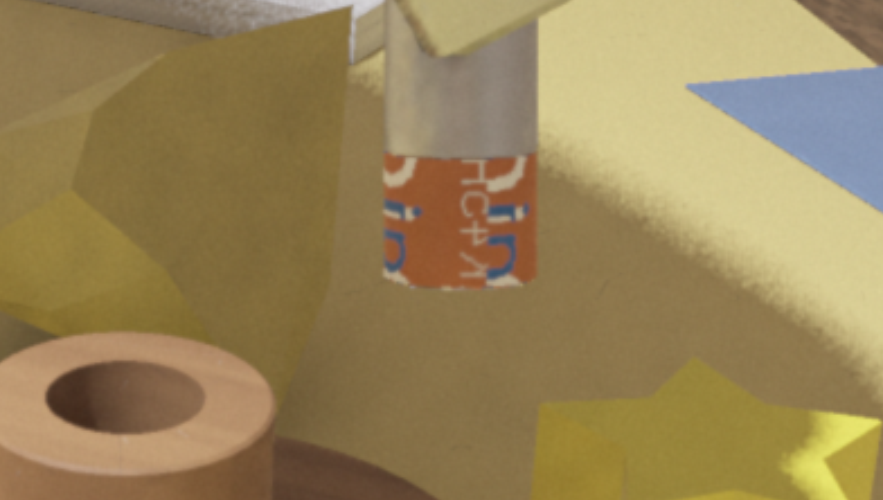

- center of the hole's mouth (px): (125, 396)
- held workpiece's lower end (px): (460, 278)
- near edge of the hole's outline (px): (117, 434)
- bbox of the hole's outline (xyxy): [45, 360, 205, 434]
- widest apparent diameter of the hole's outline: 160 px
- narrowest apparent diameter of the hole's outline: 74 px
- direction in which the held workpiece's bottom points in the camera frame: [0.00, 1.00, 0.09]
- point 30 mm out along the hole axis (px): (132, 93)
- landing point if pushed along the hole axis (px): (450, 392)
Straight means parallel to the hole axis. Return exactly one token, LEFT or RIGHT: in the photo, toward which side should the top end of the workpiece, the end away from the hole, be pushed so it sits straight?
RIGHT
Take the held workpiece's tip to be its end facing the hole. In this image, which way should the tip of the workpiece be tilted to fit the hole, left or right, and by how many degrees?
Left, 3 degrees
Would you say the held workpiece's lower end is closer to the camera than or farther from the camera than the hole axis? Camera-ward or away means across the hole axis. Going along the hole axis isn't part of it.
farther
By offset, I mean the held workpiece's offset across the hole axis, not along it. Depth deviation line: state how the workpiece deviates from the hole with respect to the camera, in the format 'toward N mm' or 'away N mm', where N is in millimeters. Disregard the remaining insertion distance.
away 4.0 mm
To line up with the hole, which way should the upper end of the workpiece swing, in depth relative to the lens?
Toward the lens
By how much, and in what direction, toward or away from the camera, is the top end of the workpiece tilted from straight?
15° away from the camera
